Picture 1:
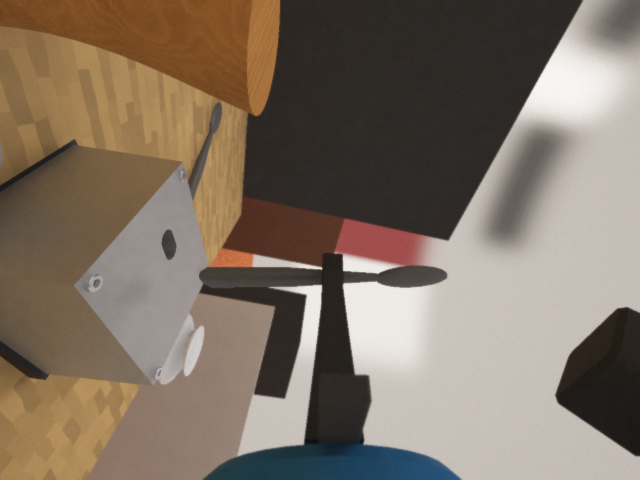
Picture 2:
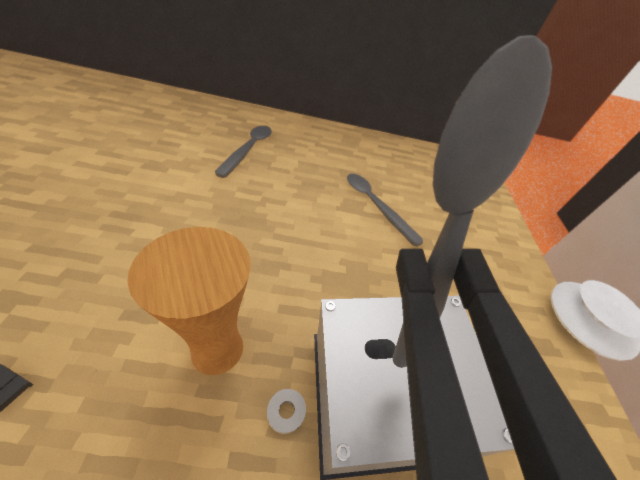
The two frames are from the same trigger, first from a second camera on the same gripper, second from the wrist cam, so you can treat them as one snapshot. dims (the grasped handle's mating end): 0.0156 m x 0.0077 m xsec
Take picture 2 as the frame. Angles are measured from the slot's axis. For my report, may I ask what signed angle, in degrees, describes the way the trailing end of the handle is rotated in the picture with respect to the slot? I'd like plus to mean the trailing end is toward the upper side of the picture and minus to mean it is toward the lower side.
+5°
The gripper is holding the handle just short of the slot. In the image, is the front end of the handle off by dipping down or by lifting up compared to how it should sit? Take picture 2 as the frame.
down
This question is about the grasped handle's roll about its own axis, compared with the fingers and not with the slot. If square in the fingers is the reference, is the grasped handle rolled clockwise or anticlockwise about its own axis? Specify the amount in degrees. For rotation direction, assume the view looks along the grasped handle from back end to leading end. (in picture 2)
anticlockwise, 19°
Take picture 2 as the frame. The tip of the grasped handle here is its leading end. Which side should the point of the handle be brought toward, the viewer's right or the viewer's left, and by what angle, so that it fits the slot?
The viewer's left, 6°
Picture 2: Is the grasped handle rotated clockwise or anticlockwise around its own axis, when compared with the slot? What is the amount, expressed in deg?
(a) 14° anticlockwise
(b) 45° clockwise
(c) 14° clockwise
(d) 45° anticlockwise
a
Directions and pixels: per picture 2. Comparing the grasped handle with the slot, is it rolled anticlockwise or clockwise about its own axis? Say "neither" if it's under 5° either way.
anticlockwise
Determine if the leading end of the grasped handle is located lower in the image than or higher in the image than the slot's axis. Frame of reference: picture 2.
lower
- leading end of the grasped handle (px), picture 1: (202, 277)
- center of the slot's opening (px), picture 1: (169, 244)
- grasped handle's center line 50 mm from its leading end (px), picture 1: (294, 277)
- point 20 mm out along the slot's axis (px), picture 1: (205, 249)
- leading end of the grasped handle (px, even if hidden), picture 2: (405, 360)
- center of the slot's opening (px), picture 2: (380, 348)
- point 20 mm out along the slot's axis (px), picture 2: (388, 335)
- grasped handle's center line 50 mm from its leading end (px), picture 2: (426, 304)
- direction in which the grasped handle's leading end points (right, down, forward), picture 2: [0.00, 0.73, 0.68]
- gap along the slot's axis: 23 mm
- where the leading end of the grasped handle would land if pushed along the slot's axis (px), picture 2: (394, 375)
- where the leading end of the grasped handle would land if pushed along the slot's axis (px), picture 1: (158, 271)
